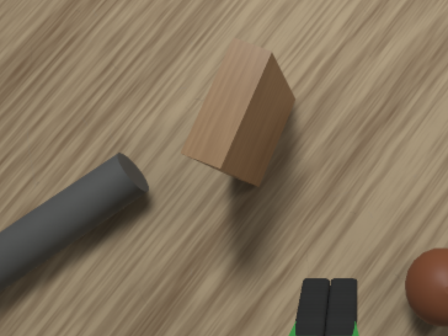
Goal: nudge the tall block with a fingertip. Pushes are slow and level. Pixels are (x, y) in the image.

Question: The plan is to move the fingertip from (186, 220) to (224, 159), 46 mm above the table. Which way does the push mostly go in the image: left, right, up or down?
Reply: up

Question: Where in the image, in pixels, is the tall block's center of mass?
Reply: (247, 121)

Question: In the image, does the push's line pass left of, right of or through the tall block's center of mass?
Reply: Through it

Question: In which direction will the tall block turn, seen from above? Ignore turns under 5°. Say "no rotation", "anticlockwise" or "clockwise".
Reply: no rotation
